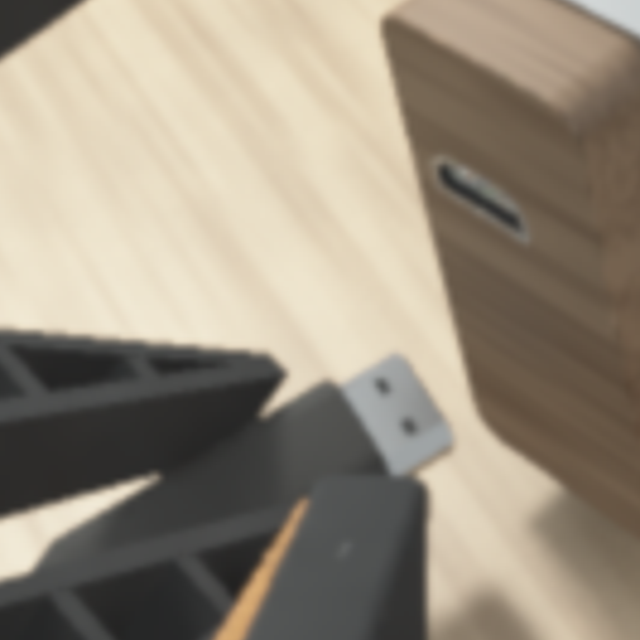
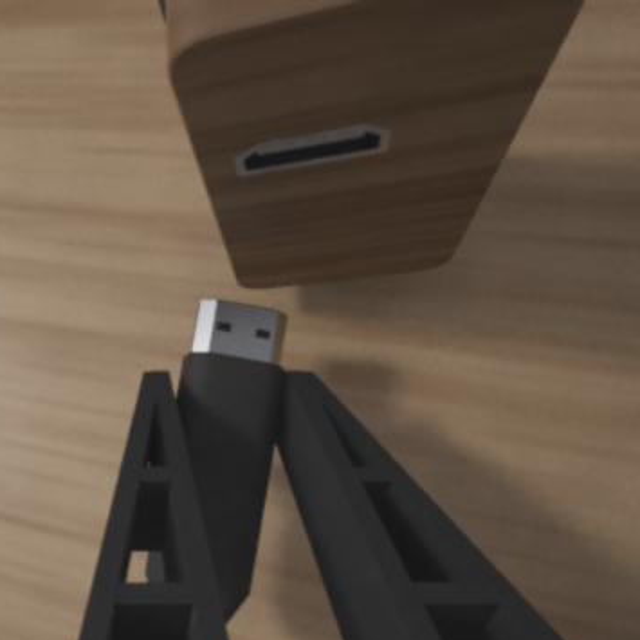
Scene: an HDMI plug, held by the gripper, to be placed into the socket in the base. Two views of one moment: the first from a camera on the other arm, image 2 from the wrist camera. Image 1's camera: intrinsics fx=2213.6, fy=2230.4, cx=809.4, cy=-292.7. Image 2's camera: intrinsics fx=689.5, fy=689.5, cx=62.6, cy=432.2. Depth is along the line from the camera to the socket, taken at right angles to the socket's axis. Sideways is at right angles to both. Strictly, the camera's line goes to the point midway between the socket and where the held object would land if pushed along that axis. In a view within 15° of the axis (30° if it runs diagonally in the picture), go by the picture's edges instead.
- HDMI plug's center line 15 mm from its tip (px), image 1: [316, 462]
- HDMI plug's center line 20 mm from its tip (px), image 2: [222, 430]
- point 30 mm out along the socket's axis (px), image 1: [266, 360]
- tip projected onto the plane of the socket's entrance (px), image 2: [242, 266]
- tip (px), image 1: [426, 396]
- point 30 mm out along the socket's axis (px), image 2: [324, 418]
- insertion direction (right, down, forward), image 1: [0.65, -0.44, 0.62]
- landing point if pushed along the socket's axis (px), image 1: [468, 360]
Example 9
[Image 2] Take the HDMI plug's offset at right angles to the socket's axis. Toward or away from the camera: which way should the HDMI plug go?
Toward the camera
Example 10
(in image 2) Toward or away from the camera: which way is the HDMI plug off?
Away from the camera
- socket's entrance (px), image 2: [310, 149]
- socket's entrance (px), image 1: [478, 194]
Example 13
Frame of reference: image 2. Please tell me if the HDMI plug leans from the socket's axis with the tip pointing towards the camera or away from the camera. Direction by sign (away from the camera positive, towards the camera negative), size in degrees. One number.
0
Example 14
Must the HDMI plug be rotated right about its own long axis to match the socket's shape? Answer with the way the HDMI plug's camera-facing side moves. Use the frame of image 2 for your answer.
no
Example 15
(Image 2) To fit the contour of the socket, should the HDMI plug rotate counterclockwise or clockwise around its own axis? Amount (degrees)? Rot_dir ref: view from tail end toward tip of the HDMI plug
20 deg counterclockwise
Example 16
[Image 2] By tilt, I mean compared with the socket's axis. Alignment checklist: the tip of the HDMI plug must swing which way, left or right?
left
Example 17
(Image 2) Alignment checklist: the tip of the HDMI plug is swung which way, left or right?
right
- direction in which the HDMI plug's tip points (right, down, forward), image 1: [0.79, -0.38, 0.49]
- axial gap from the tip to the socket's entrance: 6.9 mm
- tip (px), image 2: [244, 307]
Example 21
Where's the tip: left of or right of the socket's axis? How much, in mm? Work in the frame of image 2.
9.1 mm left
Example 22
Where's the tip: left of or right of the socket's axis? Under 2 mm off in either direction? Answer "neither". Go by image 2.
left
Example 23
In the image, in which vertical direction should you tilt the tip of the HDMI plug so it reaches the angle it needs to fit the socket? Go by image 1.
Up
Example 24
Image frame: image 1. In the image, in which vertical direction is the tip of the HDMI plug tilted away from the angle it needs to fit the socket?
Down
